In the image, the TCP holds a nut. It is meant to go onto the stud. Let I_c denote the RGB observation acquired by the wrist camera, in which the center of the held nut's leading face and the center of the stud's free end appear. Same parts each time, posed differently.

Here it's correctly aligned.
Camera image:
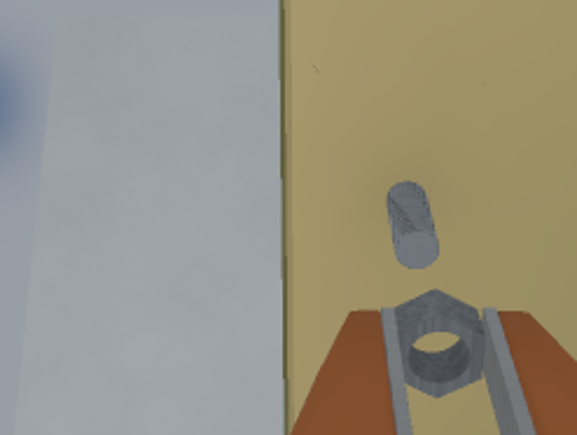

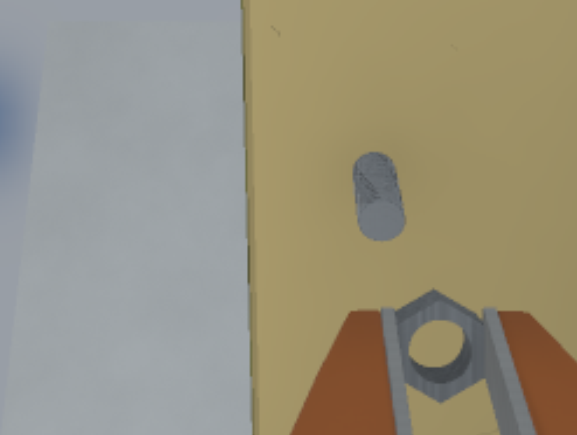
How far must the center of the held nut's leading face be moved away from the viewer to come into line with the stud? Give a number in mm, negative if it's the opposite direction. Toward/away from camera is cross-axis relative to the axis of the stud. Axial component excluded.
-9
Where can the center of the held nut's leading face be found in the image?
(433, 337)
